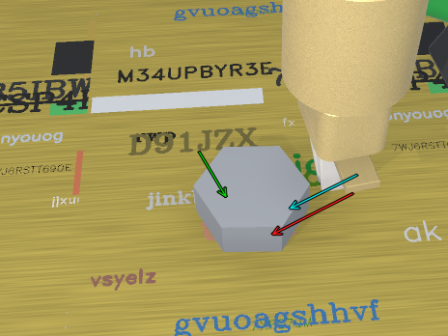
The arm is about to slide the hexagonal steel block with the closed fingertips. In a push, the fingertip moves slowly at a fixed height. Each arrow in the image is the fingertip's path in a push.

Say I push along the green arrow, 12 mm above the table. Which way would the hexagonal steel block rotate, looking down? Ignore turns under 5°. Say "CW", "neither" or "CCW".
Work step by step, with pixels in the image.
The push goes from [199, 151] to [225, 196].
In the image, it goes mostly down.
The center of mass is at [252, 198].
The push's line passes left of the center of mass.
Pushing down, left of the center of mass, turns it counterclockwise.
Answer: CCW
